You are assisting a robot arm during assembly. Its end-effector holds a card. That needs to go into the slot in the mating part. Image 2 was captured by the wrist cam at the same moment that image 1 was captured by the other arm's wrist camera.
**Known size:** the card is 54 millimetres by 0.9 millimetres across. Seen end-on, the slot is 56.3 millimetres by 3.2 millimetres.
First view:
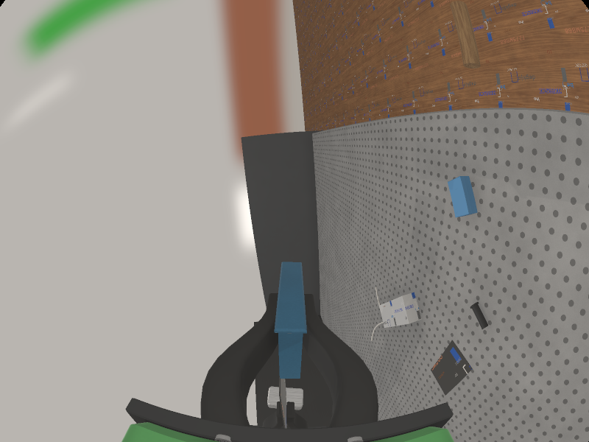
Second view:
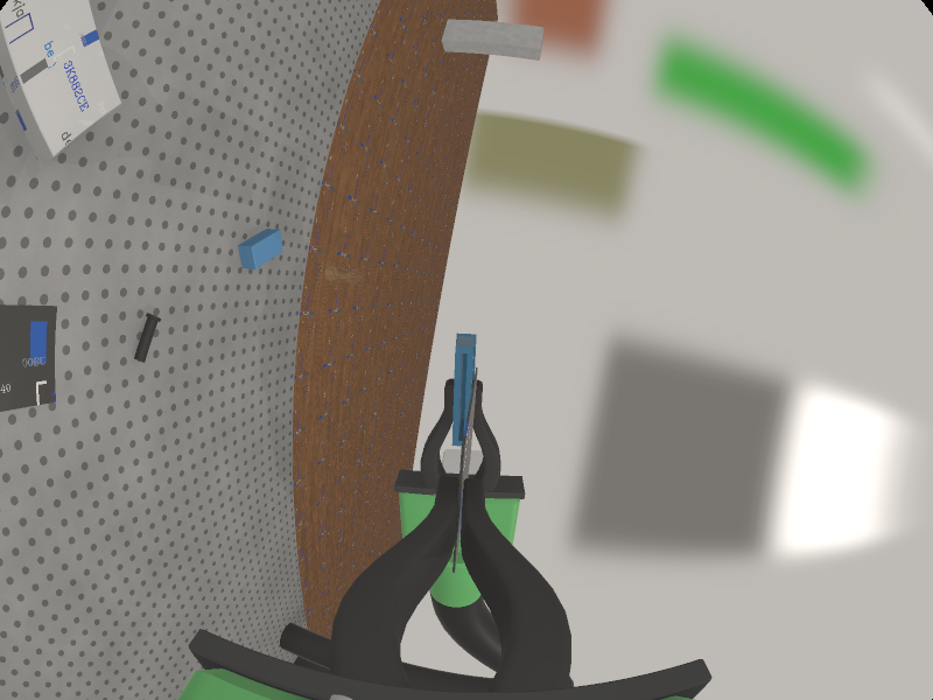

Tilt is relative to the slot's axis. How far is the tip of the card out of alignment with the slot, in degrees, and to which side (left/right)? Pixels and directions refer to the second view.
2 degrees, right

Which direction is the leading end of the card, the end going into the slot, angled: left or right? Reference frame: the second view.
right

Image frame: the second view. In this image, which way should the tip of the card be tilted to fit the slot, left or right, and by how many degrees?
Left, 2 degrees

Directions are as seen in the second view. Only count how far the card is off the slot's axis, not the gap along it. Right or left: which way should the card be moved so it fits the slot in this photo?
left

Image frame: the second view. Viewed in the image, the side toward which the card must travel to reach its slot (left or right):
Left

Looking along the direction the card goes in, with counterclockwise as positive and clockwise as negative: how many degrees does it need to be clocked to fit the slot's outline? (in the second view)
2°

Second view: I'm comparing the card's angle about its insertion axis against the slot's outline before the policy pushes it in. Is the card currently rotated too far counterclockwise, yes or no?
No.

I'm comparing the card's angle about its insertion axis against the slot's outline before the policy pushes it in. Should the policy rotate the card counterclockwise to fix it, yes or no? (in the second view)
Yes.
